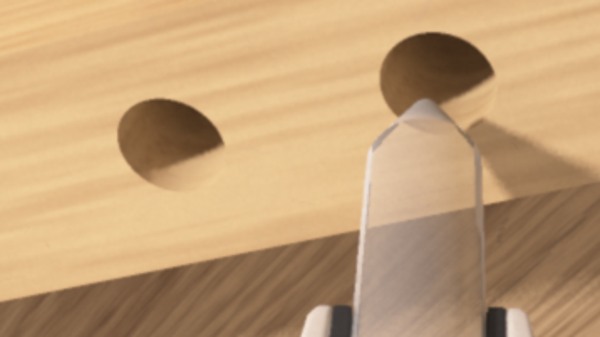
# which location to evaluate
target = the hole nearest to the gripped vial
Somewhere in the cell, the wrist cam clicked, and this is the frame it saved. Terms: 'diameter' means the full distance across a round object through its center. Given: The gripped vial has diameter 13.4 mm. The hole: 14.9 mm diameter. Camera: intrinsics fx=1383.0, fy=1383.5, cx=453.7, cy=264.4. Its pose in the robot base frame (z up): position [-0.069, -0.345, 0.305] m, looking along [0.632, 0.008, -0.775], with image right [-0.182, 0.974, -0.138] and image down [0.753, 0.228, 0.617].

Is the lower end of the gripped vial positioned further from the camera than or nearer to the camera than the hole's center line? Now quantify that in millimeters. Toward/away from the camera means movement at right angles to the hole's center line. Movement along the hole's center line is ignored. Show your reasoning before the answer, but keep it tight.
Tip at (426, 110), hole at (438, 84)
Gap along the axis ≈ 5.3 mm
Pushed straight in, it lands at (432, 88)
Its miss has a component of 5.1 px further from the camera
Scale that way ≈ 6.8 px/mm
Offset = 5.1 / 6.8 = 0.8 mm
So: Further, 0.8 mm
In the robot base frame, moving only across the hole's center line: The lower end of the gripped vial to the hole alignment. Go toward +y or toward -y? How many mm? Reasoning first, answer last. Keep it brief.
Move to the right ≈ 0.5 mm, along [0.06, 1.00, 0.00]
Move further from the camera ≈ -0.8 mm, along [1.00, -0.06, 0.00]
y: 0.5 × 1.0 + -0.8 × -0.06 = 0.5 mm
So: +y, 0.5 mm
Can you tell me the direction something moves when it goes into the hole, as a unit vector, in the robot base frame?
[0.00, 0.00, -1.00]
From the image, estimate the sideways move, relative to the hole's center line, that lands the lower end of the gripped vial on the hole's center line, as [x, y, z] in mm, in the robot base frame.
[-0.7, 0.6, 0.0]
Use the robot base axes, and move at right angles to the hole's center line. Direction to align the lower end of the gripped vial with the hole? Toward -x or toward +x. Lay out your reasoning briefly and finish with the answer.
Move to the right ≈ 0.5 mm, along [0.06, 1.00, 0.00]
Move further from the camera ≈ -0.8 mm, along [1.00, -0.06, 0.00]
x: 0.5 × 0.06 + -0.8 × 1.0 = -0.8 mm
So: -x
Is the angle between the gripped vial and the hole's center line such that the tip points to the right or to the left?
Left
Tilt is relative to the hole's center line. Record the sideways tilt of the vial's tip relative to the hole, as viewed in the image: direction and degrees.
Left, 8°
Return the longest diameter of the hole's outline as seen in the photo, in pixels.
119 px
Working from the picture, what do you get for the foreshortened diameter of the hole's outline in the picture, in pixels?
101 px
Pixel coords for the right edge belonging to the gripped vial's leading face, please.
(439, 113)
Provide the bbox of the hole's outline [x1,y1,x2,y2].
[379, 32, 497, 134]
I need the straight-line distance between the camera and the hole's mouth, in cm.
17.5 cm
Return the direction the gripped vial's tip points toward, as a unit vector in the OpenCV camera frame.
[0.00, -0.63, 0.78]
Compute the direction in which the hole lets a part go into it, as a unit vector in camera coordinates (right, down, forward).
[0.14, -0.62, 0.78]
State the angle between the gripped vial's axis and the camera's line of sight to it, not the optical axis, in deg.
32°
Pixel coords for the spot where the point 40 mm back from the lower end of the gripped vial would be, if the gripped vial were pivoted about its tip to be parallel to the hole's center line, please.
(364, 322)
